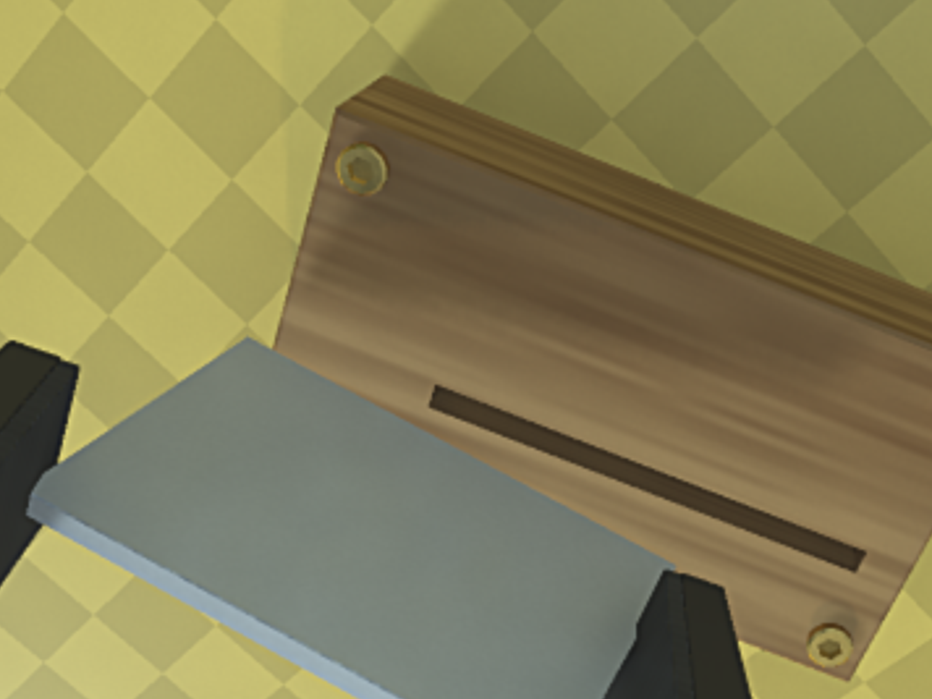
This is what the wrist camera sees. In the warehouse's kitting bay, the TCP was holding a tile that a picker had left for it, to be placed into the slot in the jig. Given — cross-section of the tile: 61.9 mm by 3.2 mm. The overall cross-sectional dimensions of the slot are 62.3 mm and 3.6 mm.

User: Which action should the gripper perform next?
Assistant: Swing the tile's back end 11° right and 6° to the near side, pivoting on its leading end. Turn it 2° counterclockwise, as seen from its back end. Move the tile 25 mm right. Then push it straight in.
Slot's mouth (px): (648, 479)
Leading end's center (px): (455, 458)
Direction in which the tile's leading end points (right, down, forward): [0.33, -0.47, 0.82]
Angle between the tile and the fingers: 19°
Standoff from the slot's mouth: 12 mm
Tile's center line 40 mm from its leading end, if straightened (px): (371, 623)
